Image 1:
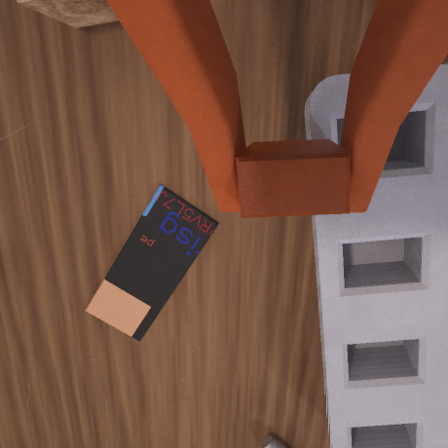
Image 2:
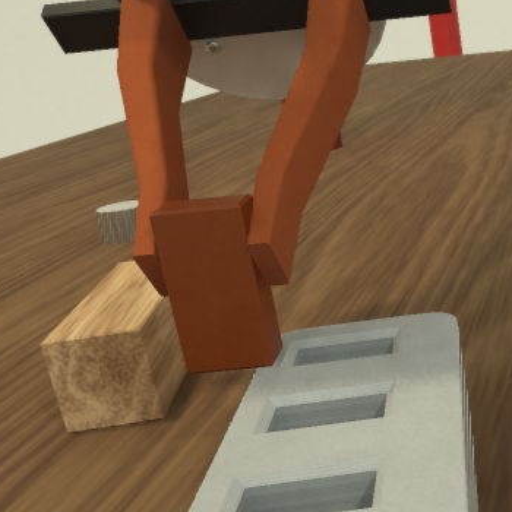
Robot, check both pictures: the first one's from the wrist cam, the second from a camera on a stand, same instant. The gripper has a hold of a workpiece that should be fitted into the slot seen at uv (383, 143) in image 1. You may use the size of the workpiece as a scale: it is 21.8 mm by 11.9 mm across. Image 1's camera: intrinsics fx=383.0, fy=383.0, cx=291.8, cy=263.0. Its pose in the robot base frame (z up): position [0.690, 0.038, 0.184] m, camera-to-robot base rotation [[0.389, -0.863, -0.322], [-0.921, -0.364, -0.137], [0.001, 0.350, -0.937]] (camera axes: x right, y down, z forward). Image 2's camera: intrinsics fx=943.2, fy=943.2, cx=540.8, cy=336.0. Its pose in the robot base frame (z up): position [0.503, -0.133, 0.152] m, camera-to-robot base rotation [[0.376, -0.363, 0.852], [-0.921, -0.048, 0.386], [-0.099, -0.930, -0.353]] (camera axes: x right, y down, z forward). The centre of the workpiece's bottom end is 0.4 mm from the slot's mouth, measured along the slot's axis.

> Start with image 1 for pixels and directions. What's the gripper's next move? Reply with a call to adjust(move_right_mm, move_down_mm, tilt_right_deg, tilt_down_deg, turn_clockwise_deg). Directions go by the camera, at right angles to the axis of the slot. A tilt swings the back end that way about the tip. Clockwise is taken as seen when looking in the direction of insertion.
adjust(26.7, -4.9, -1, -1, -3)
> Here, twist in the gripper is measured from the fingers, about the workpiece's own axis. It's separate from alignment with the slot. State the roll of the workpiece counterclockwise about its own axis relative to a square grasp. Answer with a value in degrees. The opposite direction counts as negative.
2
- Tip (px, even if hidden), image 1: (291, 161)
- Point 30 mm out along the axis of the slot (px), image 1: (413, 151)
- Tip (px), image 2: (237, 362)
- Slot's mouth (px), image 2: (342, 346)
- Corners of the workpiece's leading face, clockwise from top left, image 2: (203, 358), (279, 350), (271, 366), (192, 374)
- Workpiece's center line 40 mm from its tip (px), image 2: (203, 211)
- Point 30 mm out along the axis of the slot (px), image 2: (322, 236)
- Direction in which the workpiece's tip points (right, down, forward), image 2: [0.09, 0.93, 0.37]
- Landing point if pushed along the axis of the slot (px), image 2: (237, 363)
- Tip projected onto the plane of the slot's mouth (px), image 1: (291, 161)
